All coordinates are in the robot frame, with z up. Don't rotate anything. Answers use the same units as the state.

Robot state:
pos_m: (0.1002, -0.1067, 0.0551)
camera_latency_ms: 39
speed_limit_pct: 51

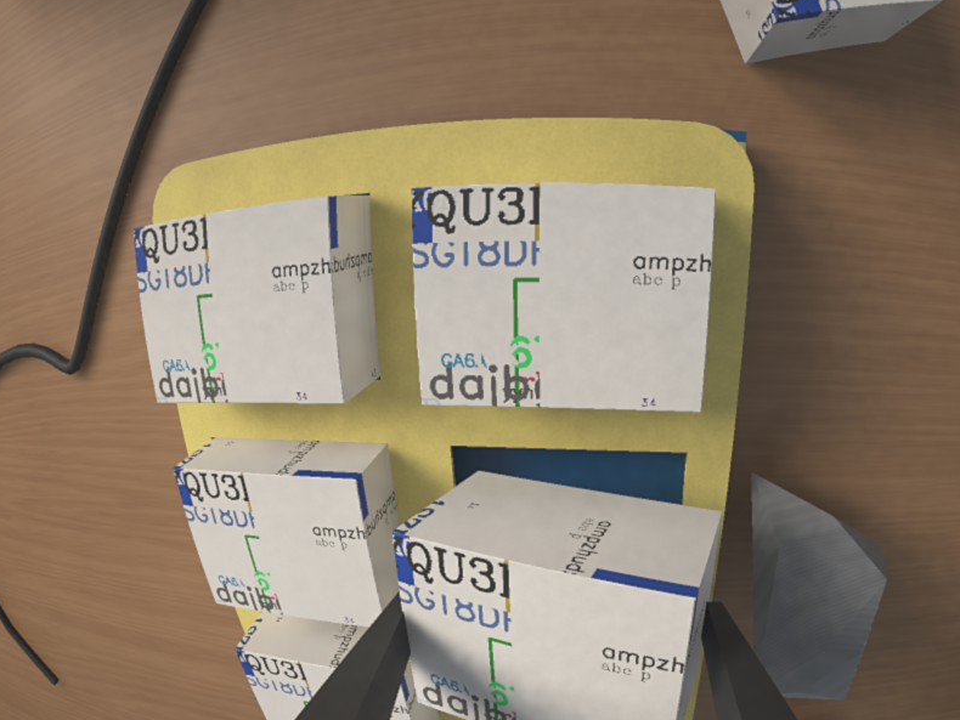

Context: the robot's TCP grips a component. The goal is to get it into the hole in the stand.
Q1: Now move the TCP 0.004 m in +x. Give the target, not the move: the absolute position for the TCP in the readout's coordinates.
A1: (0.1042, -0.1067, 0.0551)
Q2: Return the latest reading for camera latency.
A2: 39 ms
